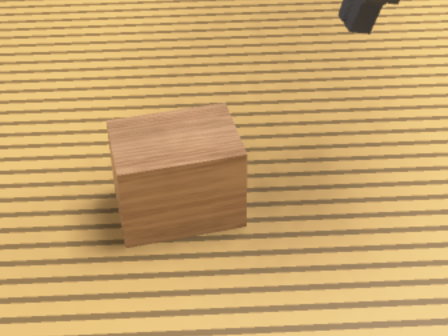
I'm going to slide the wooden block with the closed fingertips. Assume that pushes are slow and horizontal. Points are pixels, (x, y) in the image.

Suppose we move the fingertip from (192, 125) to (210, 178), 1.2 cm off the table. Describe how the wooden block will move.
It slides, and turns clockwise by about 40° (seen from above).
